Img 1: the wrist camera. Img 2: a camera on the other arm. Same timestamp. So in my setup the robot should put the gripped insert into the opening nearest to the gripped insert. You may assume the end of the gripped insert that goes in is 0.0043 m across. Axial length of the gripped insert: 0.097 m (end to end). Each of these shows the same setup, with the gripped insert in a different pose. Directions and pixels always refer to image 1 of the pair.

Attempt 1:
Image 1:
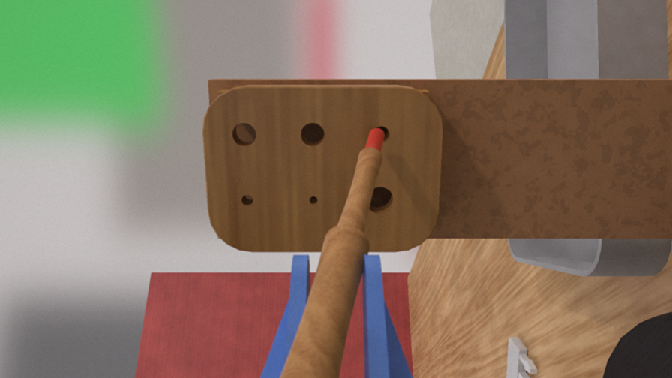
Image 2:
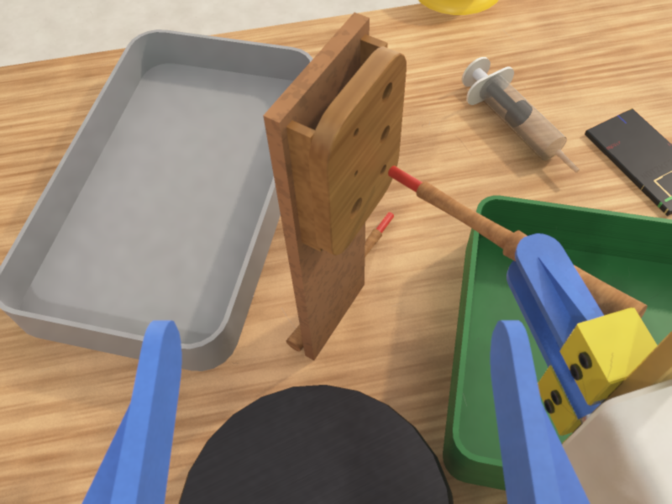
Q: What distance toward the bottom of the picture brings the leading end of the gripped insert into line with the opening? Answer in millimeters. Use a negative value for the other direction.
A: 0.5
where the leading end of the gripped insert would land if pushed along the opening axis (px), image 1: (376, 133)
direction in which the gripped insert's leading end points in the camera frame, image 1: [0.17, -0.50, 0.85]
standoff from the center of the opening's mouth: 3.3 mm

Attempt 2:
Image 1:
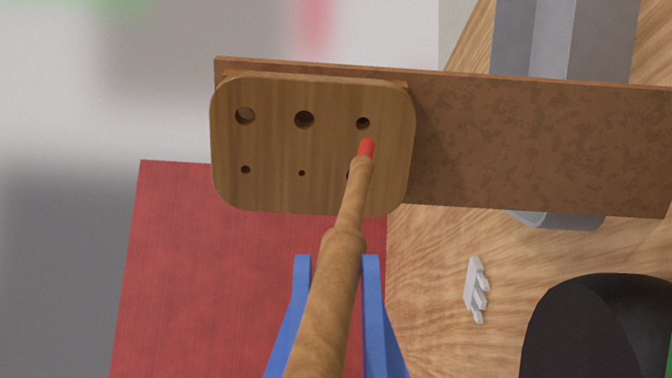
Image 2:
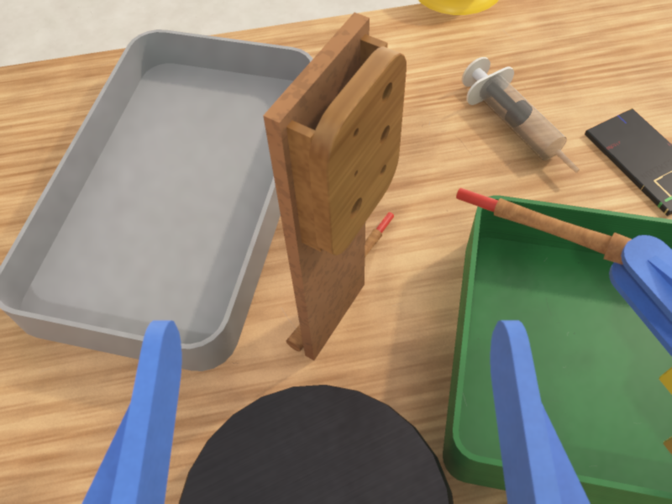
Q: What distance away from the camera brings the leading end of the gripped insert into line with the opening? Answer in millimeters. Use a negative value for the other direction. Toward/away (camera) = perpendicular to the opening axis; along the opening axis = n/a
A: 4.3
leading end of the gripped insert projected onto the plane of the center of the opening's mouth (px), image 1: (363, 111)
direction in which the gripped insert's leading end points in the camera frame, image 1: [0.14, -0.46, 0.88]
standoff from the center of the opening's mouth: 28.5 mm
